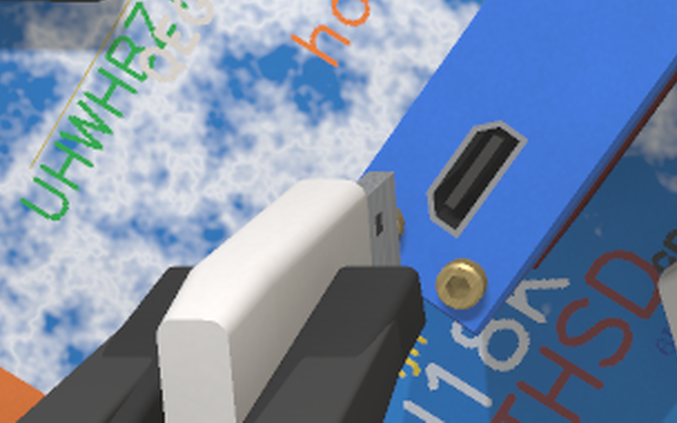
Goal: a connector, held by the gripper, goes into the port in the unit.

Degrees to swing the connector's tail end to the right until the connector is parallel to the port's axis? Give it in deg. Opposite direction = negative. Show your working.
Leading end at (378, 232)
30 mm back along its center line: (220, 388)
If it were straight, that would be at (230, 372)
The difference has a component of 11.2 px to the left
At about 11.25 px/mm, that's 11.2 / 11.25 = 1.0 mm
Its tail end leans asin(1.0 / 30) = 2° that way, so its leading end points to the right
Answer: 2
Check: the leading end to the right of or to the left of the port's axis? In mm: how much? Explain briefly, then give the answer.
Leading end at (378, 232), port at (471, 174)
Gap along the axis ≈ 30.4 mm
Pushed straight in, it lands at (484, 133)
Its miss has a component of 14.8 px to the right
Scale that way ≈ 7.96 px/mm
Offset = 14.8 / 7.96 = 1.9 mm
Answer: 1.9 mm right
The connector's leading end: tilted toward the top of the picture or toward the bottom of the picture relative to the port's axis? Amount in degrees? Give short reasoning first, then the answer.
Leading end at (378, 232)
30 mm back along its center line: (220, 388)
If it were straight, that would be at (230, 372)
The difference has a component of 16.6 px toward the bottom of the picture
At about 10.87 px/mm, that's 16.6 / 10.87 = 1.5 mm
Its tail end leans asin(1.5 / 30) = 3° that way, so its leading end points toward the top of the picture
Answer: 3° up
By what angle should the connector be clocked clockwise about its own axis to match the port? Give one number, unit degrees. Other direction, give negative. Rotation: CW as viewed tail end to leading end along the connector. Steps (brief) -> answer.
Across its leading end, its midline runs from (374, 170) to (383, 294)
Matched to the port, that would run from (413, 183) to (344, 281)
So it's rolled about 36° anticlockwise
Answer: 36
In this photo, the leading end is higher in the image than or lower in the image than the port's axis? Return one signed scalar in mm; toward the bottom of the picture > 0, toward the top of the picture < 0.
-5.2
